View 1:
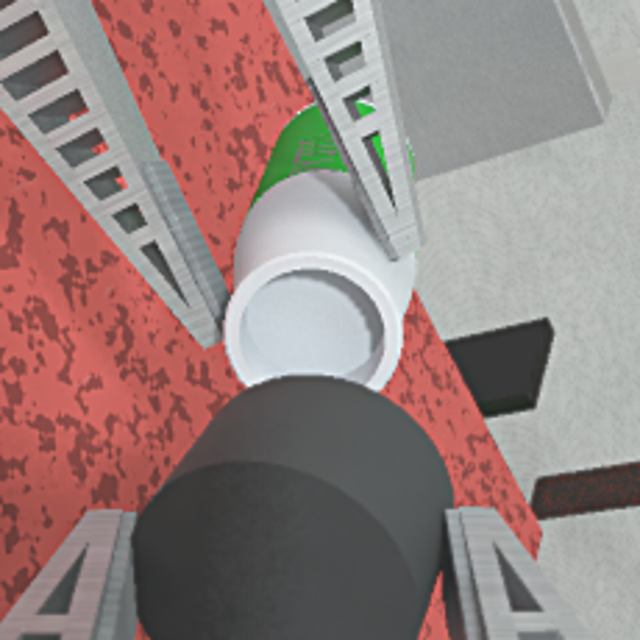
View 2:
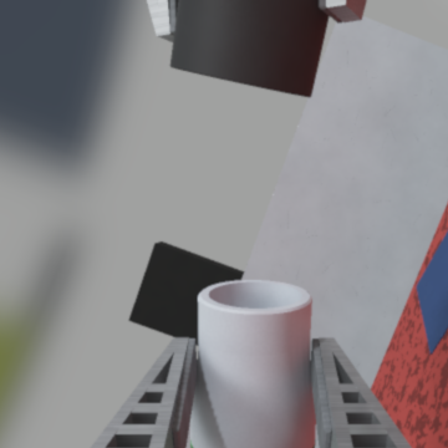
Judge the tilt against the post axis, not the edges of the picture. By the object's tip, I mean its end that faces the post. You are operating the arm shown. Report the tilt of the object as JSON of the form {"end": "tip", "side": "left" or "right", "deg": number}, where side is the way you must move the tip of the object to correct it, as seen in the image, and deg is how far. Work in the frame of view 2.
{"end": "tip", "side": "right", "deg": 10}
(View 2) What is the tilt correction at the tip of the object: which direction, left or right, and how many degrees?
Right, 10°
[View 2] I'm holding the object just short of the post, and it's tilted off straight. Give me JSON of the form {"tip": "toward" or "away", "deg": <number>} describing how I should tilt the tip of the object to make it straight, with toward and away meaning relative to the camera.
{"tip": "toward", "deg": 5}
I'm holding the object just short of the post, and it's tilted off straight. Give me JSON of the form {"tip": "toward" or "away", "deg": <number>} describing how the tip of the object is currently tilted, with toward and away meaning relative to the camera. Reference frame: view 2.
{"tip": "away", "deg": 5}
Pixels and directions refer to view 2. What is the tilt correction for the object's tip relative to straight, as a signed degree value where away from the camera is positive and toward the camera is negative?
-5°
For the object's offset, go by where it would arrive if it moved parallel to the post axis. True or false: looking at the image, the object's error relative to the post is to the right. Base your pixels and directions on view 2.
False
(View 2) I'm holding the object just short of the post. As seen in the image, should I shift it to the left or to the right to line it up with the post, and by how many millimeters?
To the right, 4.9 mm
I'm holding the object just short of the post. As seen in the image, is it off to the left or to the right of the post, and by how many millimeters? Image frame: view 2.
To the left, 4.9 mm
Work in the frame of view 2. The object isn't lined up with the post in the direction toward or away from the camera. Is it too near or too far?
Too far
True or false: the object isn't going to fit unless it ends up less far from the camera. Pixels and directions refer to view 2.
True
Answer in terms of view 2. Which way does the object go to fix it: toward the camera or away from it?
Toward the camera, 2.9 mm.
